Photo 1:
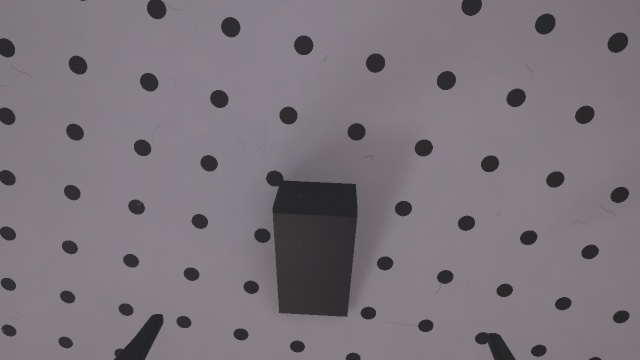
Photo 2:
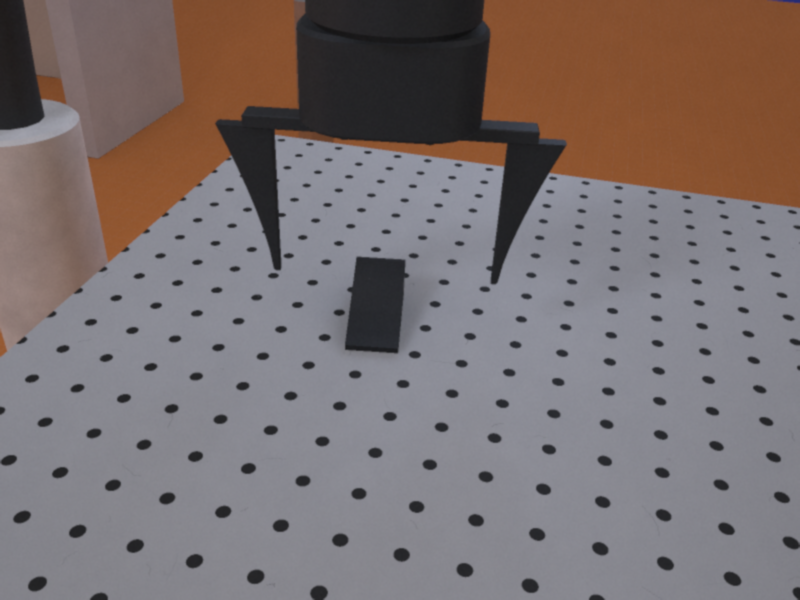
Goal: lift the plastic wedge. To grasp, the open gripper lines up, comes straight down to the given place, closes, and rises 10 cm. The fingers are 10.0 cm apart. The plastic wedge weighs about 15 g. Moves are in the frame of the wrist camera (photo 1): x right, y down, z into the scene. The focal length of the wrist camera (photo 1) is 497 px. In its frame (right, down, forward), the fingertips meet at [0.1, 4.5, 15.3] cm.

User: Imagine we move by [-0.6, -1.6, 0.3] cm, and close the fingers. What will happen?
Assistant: The fingers miss it, and close on air.
